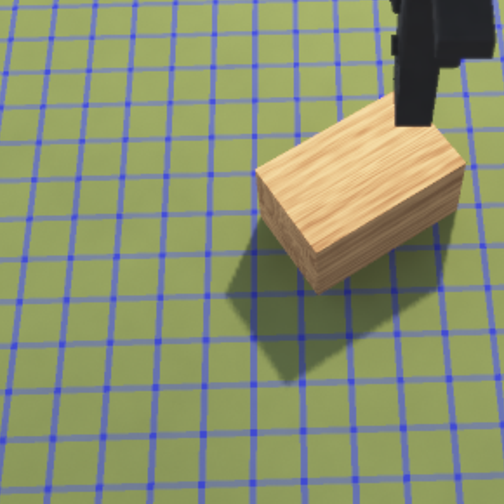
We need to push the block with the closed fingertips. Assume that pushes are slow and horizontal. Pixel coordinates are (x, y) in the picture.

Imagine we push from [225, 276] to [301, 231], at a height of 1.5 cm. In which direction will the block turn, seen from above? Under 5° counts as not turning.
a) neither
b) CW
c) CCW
a

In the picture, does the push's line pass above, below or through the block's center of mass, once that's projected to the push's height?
Through it
